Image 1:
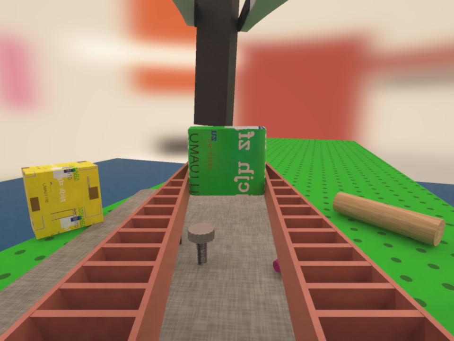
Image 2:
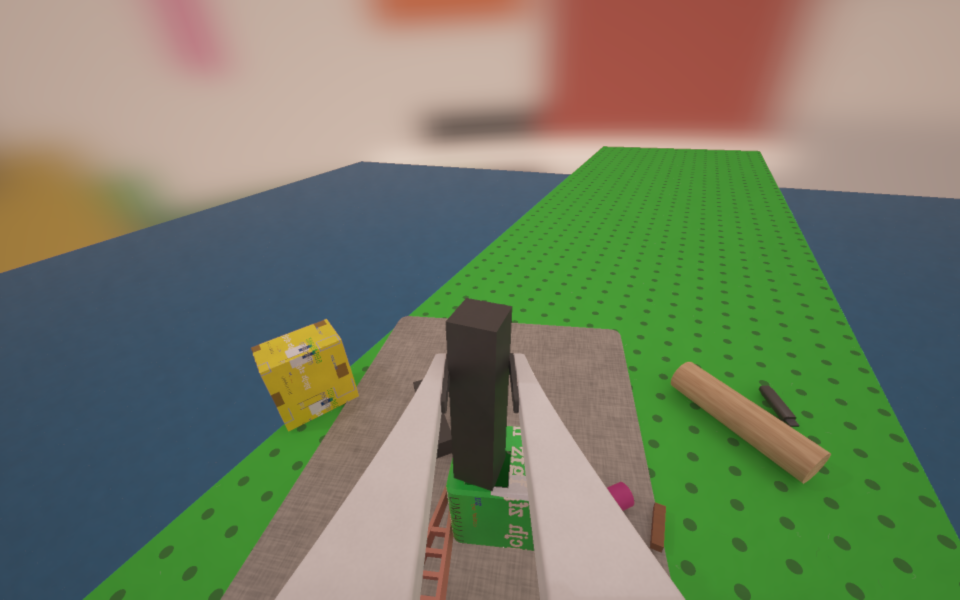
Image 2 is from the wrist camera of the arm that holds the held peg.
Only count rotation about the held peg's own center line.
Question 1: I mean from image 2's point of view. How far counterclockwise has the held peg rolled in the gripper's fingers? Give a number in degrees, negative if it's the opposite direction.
-21
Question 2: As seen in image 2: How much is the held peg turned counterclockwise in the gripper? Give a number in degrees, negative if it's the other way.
-21
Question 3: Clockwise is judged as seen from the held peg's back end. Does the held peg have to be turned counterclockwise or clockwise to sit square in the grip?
Counterclockwise
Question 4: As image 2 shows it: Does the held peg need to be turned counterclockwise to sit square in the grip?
Yes
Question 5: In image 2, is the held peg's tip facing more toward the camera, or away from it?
Away
